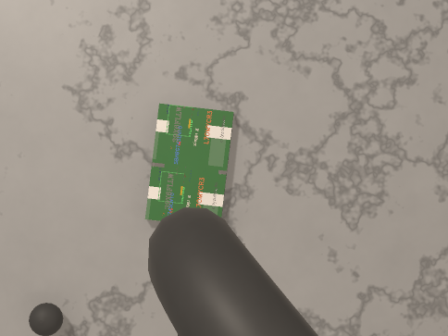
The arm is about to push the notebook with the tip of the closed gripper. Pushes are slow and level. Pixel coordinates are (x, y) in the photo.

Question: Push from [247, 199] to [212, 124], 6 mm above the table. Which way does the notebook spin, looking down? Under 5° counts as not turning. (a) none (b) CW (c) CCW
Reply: c
